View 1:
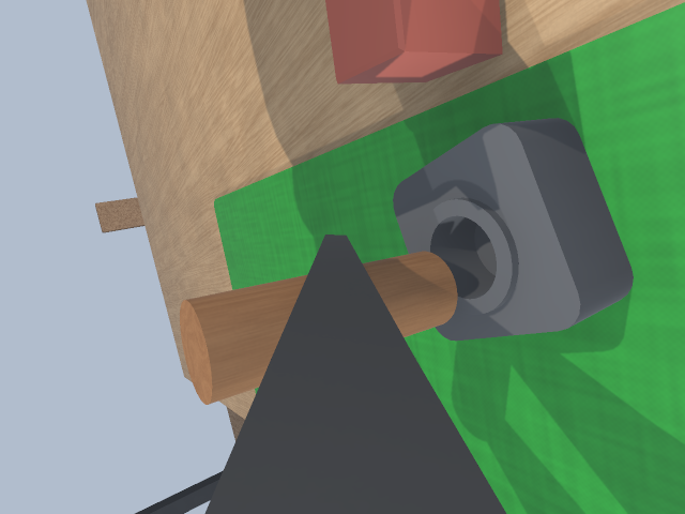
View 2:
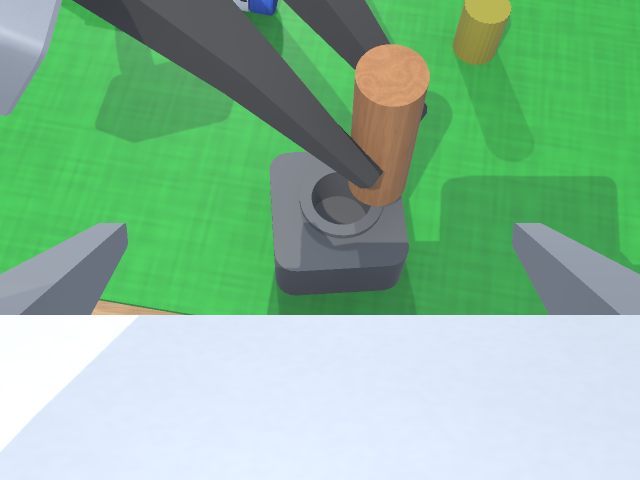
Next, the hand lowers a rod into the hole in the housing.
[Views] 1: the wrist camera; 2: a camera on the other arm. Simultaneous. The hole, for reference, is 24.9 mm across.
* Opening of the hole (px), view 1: (460, 257)
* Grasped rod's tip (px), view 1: (428, 288)
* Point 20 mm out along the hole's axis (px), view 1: (409, 274)
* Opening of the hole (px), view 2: (341, 197)
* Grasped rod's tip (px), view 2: (377, 180)
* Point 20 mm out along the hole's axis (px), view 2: (345, 172)
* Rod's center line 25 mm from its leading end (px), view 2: (381, 149)
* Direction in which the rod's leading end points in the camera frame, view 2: [0.00, 0.38, 0.92]
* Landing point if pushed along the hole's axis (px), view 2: (376, 183)
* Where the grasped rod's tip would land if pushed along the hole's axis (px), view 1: (434, 286)
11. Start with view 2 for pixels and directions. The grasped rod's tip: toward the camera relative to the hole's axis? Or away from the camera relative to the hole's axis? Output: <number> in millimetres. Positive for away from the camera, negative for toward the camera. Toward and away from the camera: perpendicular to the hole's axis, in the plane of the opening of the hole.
9.4
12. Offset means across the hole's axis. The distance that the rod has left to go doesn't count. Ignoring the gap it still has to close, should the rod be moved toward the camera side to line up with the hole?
Yes
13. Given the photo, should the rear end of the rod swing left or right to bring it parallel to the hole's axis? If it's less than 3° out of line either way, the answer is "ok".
ok
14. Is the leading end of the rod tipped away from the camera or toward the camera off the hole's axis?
Away
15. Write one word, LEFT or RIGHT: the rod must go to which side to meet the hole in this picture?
LEFT
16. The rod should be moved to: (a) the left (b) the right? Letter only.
a
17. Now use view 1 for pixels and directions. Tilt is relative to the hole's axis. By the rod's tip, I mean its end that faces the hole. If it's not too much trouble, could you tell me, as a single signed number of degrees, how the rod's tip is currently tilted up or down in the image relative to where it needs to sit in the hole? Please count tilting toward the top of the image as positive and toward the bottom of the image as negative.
-3°
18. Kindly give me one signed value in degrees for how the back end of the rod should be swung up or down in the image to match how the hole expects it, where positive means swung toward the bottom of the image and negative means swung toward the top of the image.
+3°
